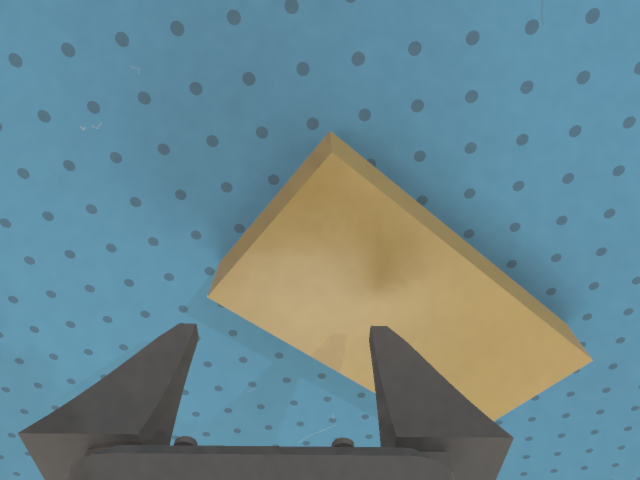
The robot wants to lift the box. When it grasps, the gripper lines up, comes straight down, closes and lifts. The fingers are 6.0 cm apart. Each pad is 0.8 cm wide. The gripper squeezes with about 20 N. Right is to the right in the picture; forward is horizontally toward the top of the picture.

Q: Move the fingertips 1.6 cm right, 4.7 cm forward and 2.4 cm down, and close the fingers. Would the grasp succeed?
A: No.

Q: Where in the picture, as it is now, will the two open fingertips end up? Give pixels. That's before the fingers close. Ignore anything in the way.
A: (241, 176) and (417, 180)

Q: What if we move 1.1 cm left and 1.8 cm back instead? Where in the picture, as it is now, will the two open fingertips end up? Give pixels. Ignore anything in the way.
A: (176, 365) and (338, 367)

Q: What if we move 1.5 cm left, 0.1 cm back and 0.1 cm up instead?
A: (153, 334) and (326, 337)

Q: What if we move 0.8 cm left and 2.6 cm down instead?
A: (193, 285) and (342, 287)
